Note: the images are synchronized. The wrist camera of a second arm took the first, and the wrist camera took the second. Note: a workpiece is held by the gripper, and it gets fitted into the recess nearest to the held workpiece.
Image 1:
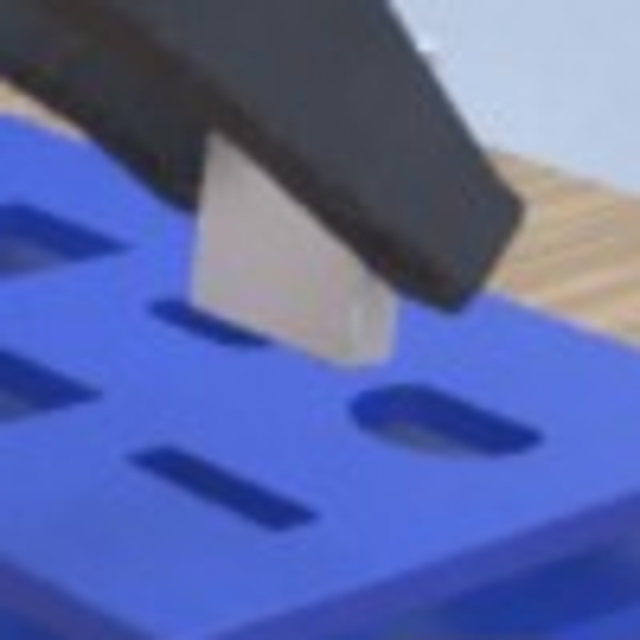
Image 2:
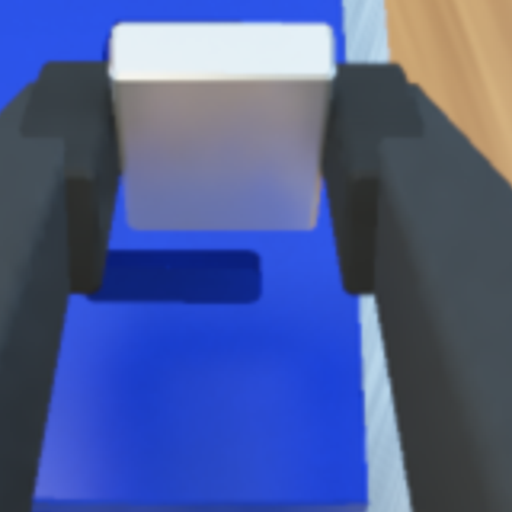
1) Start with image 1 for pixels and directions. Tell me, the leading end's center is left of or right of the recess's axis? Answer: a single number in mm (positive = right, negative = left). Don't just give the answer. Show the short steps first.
Leading end at (286, 332), recess at (220, 487)
Gap along the axis ≈ 15.9 mm
Pushed straight in, it lands at (261, 508)
Its miss has a component of 43.7 px right
Scale that way ≈ 11.85 px/mm
Offset = 43.7 / 11.85 = 3.7 mm
=> 3.7
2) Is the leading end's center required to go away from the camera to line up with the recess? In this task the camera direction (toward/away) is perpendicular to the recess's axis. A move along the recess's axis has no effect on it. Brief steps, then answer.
Image 1: leading end at (286, 332), recess at (220, 487)
Image 2: leading end at (222, 206), recess at (173, 276)
Let g be the gap along the axis, d the offset away from image 1's camera, and s the offset to the right in image 1
s ≈ 3.7 mm
In image 1 it looks 13.2 mm out along the axis: 0.92 g + 0.39 d = 13.2
In image 2 it looks 5.2 mm across the axis (right is positive): -0.6 d + 0.8 s = 5.2
Solving: g = 15.9 mm, d = -3.7 mm
=> Yes
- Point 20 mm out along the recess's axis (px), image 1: (250, 265)
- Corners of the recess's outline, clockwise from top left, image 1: (117, 458), (169, 443), (327, 517), (275, 533)
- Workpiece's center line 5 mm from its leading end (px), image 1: (295, 274)
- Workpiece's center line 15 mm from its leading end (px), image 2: (222, 122)
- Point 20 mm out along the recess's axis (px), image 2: (166, 181)
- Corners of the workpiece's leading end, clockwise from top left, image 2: (133, 184), (310, 184), (312, 228), (131, 227)
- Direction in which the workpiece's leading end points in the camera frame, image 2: [-0.01, 0.55, 0.84]
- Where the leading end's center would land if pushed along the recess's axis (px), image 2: (221, 279)
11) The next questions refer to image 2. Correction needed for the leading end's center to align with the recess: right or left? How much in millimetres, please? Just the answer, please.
5.2 mm left
